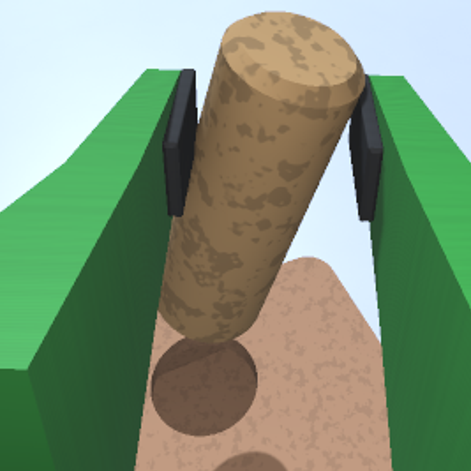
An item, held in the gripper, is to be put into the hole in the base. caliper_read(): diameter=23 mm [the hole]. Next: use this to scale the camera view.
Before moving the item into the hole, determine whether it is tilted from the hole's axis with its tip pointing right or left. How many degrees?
Left, 13.6°

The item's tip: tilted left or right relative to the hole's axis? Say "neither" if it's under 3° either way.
Left

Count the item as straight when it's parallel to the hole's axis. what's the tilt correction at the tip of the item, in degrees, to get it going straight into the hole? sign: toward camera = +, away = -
+4.2°

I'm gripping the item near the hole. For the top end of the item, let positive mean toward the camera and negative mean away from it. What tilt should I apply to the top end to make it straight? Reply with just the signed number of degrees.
-4.2
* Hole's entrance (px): (204, 380)
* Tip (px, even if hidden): (206, 296)
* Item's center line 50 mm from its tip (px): (278, 100)
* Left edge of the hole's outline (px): (150, 387)
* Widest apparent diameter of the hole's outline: 110 px
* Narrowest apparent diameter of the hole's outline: 100 px
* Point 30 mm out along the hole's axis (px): (199, 293)
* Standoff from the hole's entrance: 29 mm
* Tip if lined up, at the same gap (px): (200, 295)
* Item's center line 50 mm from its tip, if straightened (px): (196, 82)
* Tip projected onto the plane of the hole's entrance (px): (210, 381)
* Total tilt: 14.2°
